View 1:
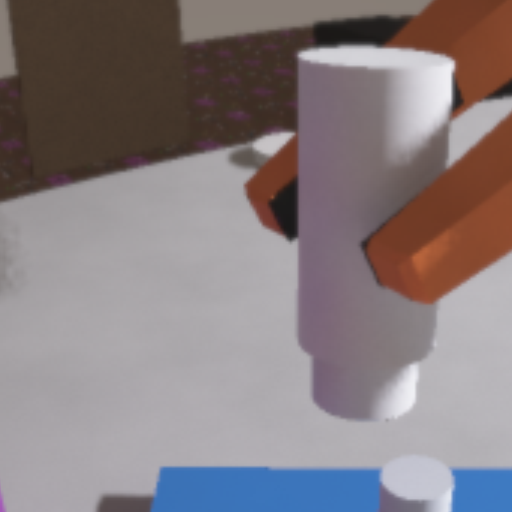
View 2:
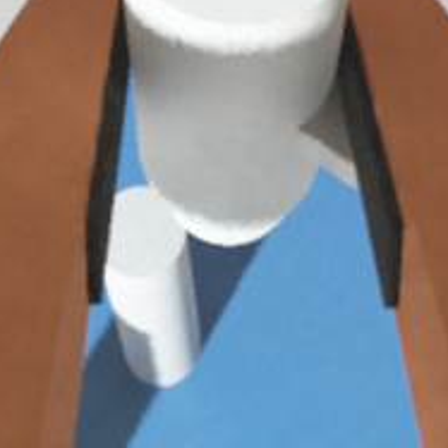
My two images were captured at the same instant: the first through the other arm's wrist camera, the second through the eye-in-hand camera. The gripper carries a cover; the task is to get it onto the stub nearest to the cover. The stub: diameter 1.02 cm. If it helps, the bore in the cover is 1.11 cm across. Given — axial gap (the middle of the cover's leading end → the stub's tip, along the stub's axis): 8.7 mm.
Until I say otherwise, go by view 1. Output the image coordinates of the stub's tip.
(417, 477)

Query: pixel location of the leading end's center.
(363, 396)

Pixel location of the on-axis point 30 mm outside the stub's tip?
(432, 282)

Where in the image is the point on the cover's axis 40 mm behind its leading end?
(374, 111)

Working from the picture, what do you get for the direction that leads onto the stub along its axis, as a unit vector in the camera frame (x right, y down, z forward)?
[0.04, 0.80, 0.59]

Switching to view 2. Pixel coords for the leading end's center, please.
(227, 174)

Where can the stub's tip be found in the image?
(140, 230)

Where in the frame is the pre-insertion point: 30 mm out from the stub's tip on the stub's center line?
(112, 89)

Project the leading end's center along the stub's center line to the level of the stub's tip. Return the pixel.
(230, 211)

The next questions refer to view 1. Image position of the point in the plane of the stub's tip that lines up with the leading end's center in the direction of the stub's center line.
(361, 446)

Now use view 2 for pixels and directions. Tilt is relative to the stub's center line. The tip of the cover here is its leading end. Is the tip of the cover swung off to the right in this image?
No.

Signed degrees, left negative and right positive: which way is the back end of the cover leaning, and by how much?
+2°

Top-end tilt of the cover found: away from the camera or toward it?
The top end is tilted 4° toward the camera.

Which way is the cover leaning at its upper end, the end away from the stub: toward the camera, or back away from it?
Toward the camera

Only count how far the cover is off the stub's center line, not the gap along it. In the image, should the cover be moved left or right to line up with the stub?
Left

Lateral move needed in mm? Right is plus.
-10.4 mm

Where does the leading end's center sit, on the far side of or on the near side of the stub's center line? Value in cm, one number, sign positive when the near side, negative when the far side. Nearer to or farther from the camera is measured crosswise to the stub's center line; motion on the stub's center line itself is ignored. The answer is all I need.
-0.05

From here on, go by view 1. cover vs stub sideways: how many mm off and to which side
8.3 mm, left

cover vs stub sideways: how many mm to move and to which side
8.3 mm, right
